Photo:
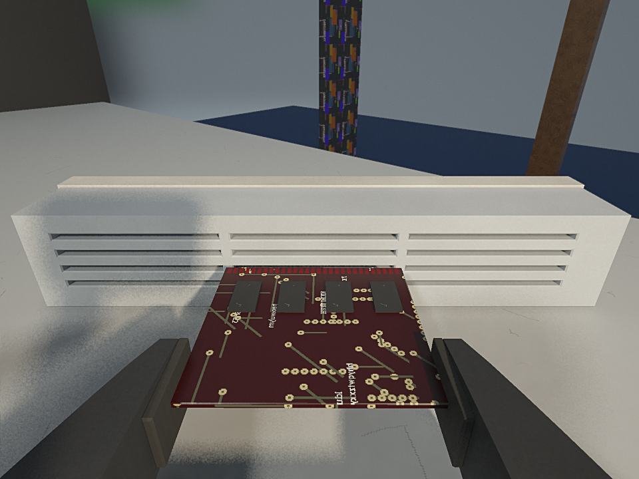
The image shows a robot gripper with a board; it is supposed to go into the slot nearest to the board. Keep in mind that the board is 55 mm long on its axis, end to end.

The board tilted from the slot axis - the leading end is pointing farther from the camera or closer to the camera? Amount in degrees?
0°

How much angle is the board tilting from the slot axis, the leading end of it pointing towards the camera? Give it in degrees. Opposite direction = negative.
0

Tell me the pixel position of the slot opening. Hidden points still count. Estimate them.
[314, 253]

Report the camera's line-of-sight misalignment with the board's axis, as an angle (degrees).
32

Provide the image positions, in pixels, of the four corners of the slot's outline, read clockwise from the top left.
[232, 250], [395, 250], [395, 256], [233, 256]

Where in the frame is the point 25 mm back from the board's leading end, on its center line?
[312, 316]

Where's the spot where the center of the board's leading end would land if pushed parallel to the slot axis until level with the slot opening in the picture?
[314, 253]

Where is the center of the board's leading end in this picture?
[313, 269]

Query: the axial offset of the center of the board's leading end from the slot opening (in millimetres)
11
